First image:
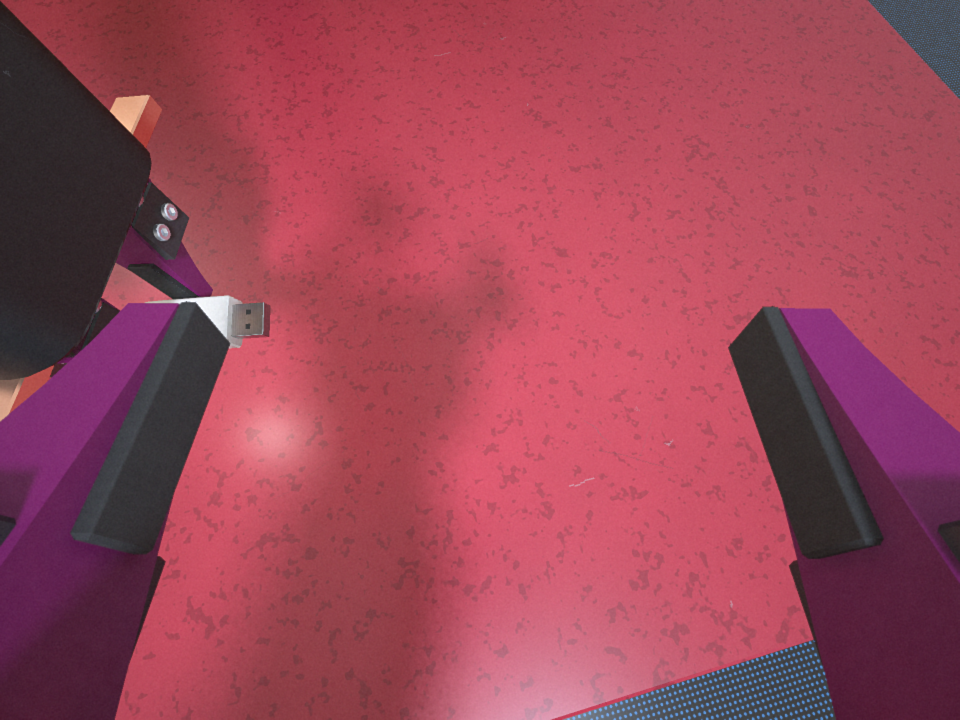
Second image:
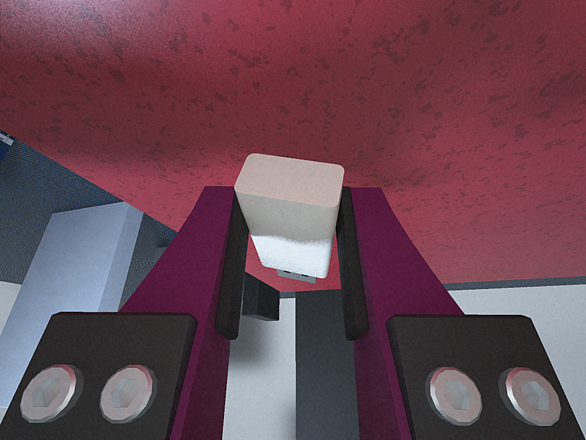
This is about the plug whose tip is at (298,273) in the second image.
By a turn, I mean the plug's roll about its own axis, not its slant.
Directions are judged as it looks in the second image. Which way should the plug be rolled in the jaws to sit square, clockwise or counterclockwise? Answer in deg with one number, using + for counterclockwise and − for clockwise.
13
